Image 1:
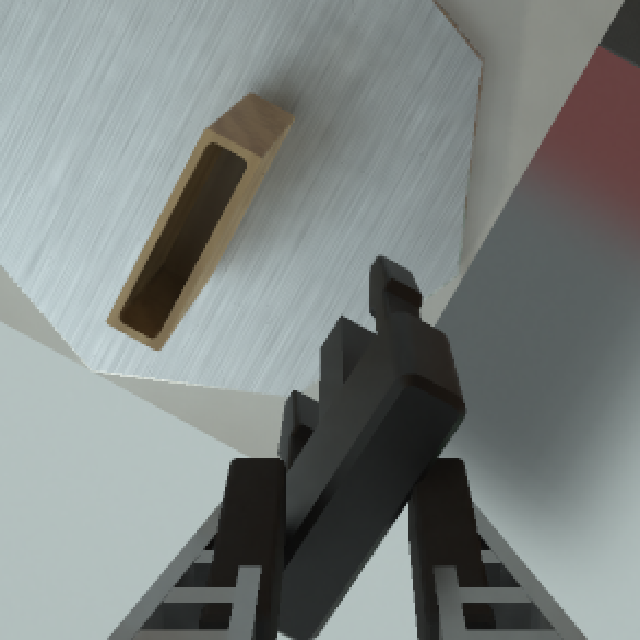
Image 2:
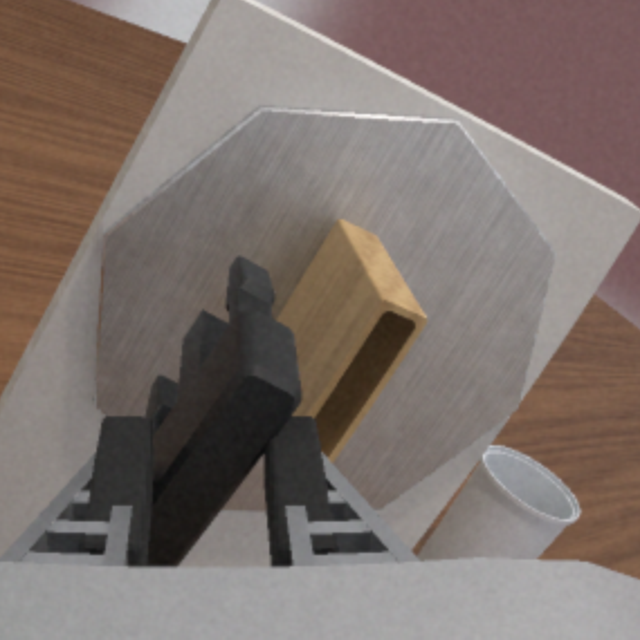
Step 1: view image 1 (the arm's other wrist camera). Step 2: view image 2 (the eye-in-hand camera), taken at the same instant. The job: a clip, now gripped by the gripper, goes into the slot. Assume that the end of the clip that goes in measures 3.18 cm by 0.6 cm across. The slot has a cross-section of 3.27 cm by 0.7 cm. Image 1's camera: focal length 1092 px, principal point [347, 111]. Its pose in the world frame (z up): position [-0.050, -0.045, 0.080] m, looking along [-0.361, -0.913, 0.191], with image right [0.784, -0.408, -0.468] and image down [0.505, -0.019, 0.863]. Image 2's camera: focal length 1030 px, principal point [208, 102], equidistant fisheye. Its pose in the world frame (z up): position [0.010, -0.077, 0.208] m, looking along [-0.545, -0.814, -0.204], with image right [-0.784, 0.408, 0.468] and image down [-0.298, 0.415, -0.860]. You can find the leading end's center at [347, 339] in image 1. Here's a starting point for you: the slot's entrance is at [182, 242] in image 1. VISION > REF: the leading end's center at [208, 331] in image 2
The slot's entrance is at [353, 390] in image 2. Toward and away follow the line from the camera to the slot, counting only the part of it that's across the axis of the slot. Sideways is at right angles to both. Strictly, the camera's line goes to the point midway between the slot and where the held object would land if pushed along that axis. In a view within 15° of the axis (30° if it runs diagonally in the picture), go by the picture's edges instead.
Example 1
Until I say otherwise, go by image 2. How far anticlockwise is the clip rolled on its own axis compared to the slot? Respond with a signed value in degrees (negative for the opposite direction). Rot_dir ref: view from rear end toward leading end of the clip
-3
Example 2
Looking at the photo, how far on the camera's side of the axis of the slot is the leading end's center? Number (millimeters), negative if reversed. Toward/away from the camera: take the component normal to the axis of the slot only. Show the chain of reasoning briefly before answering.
Image 2: leading end at [208, 331], slot at [353, 390]
Image 1: leading end at [347, 339], slot at [182, 242]
Let g be the gap along the axis, d the offset away from image 2's camera, and s the offset to the right in image 2
s ≈ -20.5 mm
In image 2 it looks -18.0 mm out along the axis: 0.57 g + 0.82 d + 0.08 s = -18.0
In image 1 it looks -4.8 mm out along the axis: 0.37 g - 0.51 d + 0.78 s = -4.8
Solving: g = 1.4 mm, d = -20.9 mm
So: +20.9
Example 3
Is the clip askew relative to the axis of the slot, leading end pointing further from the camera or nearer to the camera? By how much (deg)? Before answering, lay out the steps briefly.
Leading end at [208, 331]
30 mm back along its center line: [204, 422]
If it were straight, that would be at [228, 433]
The difference has a component of 16.2 px nearer to the camera
At about 5.85 px/mm, that's 16.2 / 5.85 = 2.8 mm
Its rear end leans asin(2.8 / 30) = 5° that way, so its leading end points further from the camera
So: Further, 5°
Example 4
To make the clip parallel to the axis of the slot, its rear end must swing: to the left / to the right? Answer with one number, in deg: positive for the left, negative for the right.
-5
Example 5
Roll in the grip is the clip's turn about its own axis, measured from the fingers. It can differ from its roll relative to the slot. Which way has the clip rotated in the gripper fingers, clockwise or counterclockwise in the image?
Clockwise
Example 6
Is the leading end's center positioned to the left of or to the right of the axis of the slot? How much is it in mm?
Left, 20.5 mm
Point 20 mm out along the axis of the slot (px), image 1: [146, 284]
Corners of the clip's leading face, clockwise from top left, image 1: [379, 253], [413, 272], [317, 422], [283, 405]
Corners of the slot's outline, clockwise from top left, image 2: [385, 308], [418, 322], [323, 465], [290, 453]
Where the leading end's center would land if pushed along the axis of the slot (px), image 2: [207, 328]
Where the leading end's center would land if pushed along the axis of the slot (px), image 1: [348, 336]
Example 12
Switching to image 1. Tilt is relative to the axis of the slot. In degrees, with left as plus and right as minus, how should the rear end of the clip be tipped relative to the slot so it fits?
+7°
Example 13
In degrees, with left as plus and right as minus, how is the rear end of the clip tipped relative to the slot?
-7°
